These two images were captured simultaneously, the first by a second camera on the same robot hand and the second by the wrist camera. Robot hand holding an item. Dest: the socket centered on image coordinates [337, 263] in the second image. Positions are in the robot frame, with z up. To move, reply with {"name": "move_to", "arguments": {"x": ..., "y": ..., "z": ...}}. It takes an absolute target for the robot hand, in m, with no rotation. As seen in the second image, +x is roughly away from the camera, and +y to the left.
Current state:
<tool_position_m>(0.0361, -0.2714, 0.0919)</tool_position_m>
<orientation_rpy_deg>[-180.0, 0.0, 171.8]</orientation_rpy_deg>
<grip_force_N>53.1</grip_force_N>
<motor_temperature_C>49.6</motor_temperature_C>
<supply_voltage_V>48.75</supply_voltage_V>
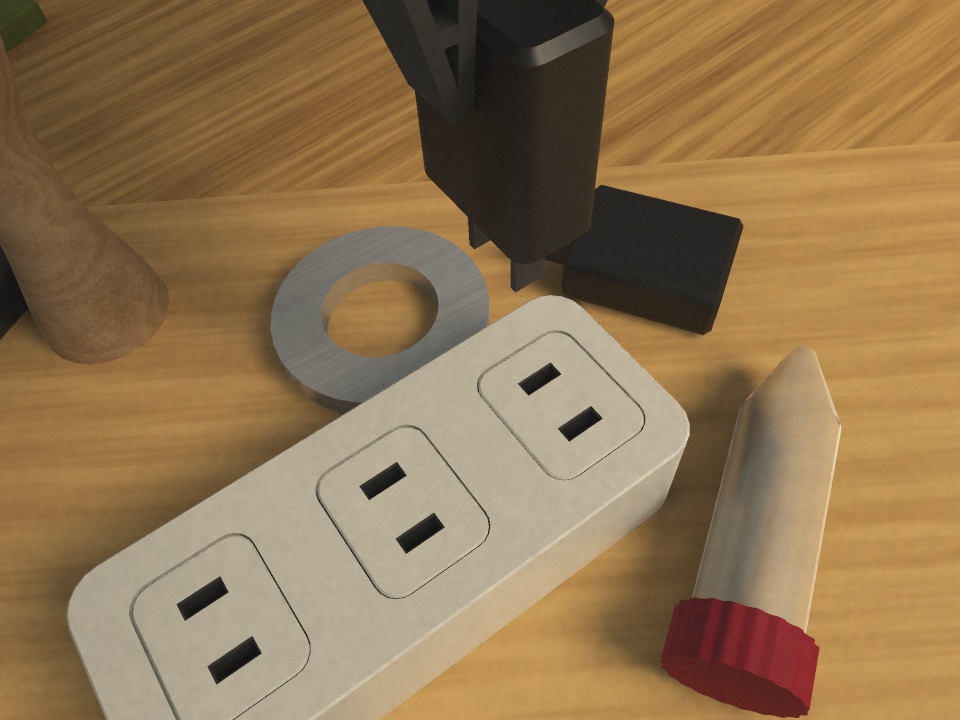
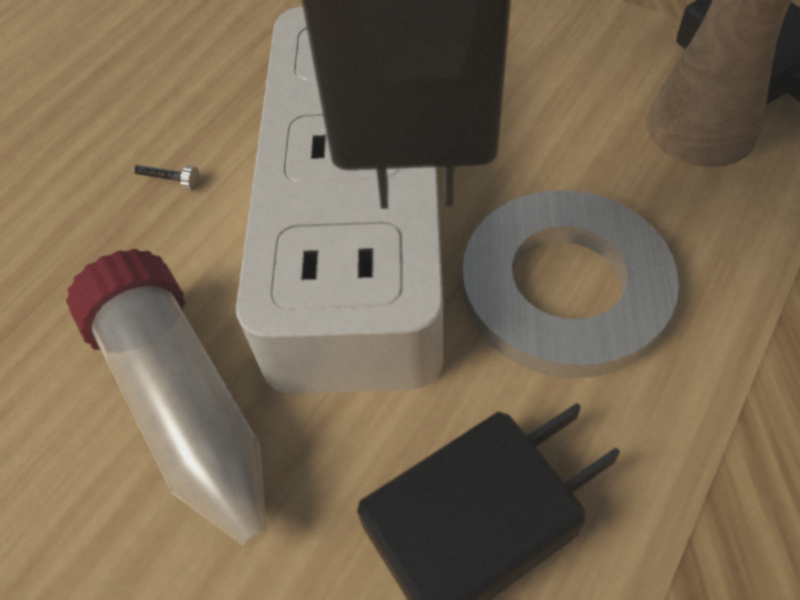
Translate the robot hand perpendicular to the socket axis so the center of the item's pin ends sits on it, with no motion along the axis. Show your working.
Now at (0.0361, -0.2714, 0.0919)
Move by (0.0040, 0.0183, 0.0000)
x: 0.0361 + 0.0040 = 0.0401
y: -0.2714 + 0.0183 = -0.2531
z: 0.0919 + 0.0000 = 0.0919
=> {"name": "move_to", "arguments": {"x": 0.0401, "y": -0.2531, "z": 0.0919}}
